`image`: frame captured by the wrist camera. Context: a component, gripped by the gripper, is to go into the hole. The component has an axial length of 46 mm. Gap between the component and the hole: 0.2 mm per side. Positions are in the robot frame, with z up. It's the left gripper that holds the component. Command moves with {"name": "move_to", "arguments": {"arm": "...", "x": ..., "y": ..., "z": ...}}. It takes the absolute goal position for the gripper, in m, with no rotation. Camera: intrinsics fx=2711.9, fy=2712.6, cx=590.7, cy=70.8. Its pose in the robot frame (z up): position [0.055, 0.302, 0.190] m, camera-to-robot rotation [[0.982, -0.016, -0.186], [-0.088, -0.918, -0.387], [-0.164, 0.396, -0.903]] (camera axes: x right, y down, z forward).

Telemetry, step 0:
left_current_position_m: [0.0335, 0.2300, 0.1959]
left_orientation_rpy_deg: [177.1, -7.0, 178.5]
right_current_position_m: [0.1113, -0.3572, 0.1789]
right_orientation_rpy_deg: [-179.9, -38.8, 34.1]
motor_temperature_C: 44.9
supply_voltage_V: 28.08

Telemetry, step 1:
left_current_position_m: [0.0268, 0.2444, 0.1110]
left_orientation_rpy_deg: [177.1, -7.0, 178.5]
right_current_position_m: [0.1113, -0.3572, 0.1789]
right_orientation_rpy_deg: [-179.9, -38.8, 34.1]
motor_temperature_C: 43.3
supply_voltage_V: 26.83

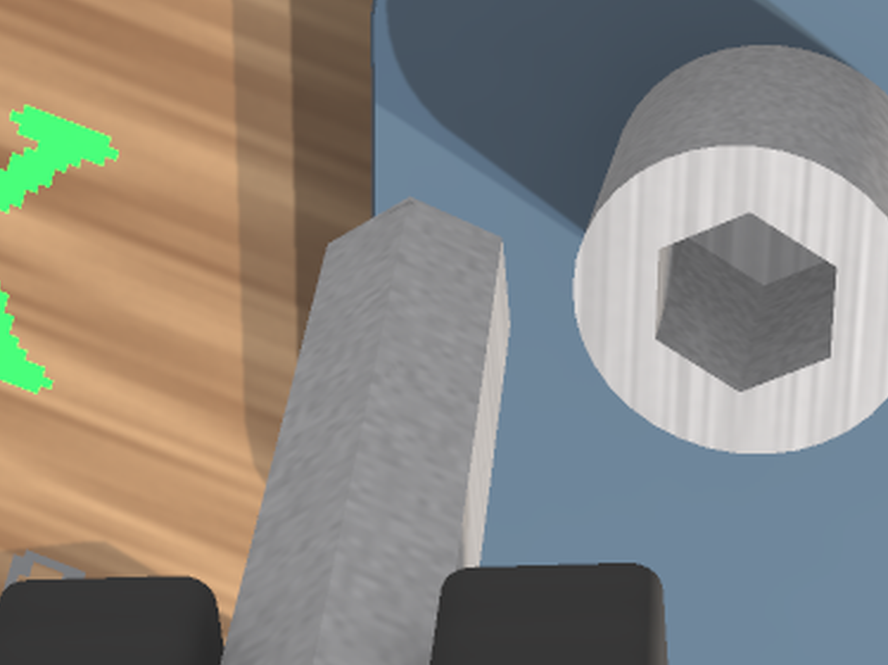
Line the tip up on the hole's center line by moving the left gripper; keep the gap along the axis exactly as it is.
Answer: {"name": "move_to", "arguments": {"arm": "left", "x": 0.0410, "y": 0.2398, "z": 0.1110}}

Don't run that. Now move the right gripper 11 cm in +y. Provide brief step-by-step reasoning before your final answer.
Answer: Now at [0.1113, -0.3572, 0.1789]
Move by [0.0000, 0.1100, 0.0000]
x: 0.1113 + 0.0000 = 0.1113
y: -0.3572 + 0.1100 = -0.2472
z: 0.1789 + 0.0000 = 0.1789
So: {"name": "move_to", "arguments": {"arm": "right", "x": 0.1113, "y": -0.2472, "z": 0.1789}}
